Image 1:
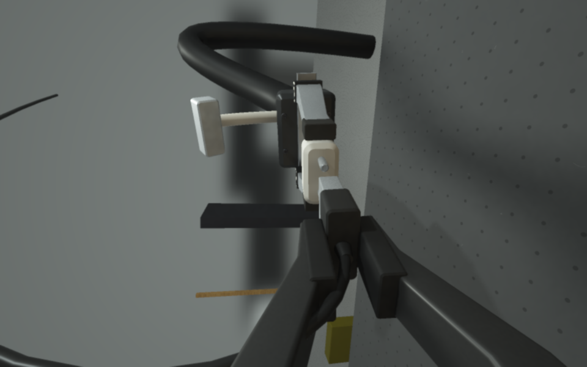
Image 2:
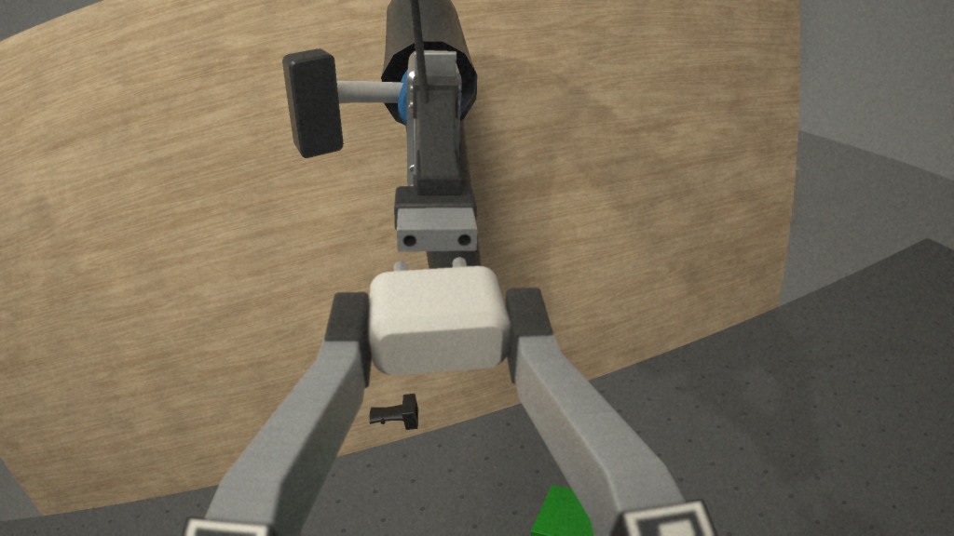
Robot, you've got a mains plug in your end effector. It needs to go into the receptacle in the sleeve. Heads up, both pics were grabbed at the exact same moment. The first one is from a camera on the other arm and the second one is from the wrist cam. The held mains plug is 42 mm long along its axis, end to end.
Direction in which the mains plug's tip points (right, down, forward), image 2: [-0.14, -0.56, 0.82]
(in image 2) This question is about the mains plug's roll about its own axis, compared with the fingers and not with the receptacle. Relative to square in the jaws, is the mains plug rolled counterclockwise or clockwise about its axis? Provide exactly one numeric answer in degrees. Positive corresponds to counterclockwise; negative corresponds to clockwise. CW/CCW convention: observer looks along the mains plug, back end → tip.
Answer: 0
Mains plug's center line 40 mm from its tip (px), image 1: (317, 164)
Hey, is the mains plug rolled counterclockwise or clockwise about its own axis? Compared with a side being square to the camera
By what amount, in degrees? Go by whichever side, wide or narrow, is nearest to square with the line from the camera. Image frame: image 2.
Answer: Clockwise, 5 degrees
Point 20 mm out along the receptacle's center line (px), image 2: (439, 272)
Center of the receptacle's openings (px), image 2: (437, 240)
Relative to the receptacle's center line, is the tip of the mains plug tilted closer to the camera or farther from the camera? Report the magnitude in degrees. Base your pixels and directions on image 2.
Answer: Closer, 1 degree
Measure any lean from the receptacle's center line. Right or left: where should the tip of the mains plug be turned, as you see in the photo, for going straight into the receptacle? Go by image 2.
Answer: right
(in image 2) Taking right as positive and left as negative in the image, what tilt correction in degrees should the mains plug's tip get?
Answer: 3°
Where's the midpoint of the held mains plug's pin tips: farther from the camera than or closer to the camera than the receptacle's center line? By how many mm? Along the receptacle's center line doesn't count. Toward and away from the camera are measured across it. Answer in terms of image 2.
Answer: Farther, 0.1 mm
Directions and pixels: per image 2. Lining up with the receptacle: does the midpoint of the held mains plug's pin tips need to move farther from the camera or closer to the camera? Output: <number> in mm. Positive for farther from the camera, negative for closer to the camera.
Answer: -0.1
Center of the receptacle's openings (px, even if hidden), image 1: (328, 203)
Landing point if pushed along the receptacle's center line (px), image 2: (428, 241)
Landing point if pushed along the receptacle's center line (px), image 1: (328, 198)
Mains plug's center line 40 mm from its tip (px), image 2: (441, 347)
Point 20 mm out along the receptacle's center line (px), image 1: (322, 186)
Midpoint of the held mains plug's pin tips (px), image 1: (324, 185)
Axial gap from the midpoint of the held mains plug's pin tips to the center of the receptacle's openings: 14.7 mm
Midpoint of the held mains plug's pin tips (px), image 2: (429, 263)
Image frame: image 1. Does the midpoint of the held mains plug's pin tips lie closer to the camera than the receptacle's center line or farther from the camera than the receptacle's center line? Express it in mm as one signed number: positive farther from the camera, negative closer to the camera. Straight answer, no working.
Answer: -2.7
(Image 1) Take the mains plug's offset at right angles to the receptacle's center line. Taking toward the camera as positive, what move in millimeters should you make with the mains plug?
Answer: -2.7 mm
